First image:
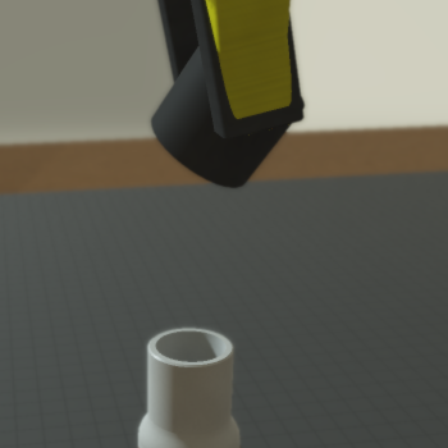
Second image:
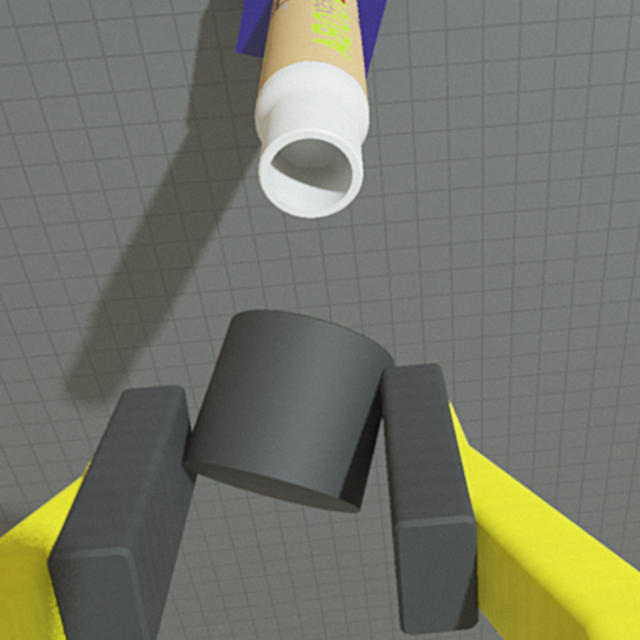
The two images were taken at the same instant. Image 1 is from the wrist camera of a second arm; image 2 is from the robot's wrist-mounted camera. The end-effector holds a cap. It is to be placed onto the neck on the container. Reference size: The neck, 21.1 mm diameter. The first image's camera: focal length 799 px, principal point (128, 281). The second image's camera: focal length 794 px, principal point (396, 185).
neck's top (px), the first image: (190, 345)
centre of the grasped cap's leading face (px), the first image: (198, 150)
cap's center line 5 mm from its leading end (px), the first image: (211, 132)
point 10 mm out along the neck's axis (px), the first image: (191, 308)
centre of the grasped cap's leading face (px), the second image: (313, 342)
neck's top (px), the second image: (310, 175)
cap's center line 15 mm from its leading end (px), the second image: (284, 441)
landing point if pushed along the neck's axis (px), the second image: (315, 180)
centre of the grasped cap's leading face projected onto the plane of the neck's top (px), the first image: (194, 343)
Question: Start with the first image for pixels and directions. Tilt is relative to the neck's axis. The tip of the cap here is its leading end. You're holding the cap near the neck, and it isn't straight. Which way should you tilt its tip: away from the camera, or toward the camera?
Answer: toward
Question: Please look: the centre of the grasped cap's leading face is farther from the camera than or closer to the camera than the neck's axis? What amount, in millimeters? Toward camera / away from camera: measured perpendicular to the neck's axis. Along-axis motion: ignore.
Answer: 1.1 mm farther
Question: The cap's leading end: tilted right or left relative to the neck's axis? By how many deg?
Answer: 32.3° left
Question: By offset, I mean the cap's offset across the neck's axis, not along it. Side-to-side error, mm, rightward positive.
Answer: 0.9 mm
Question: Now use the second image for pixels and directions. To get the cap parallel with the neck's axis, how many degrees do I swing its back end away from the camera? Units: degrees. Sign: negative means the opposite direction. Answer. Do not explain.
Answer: -31.6
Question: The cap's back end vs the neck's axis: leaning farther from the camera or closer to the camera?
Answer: farther
